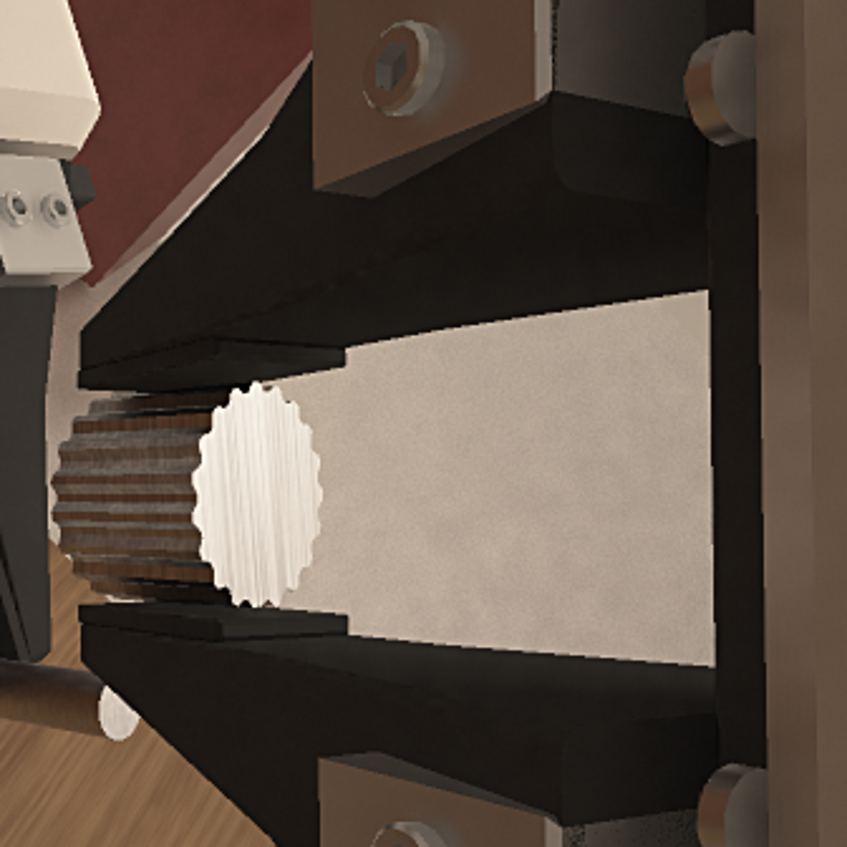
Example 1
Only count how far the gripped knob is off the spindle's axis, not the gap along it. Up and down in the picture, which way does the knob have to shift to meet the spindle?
Down
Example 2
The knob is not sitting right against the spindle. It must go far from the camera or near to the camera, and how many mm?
Far from the camera, by 3 mm.
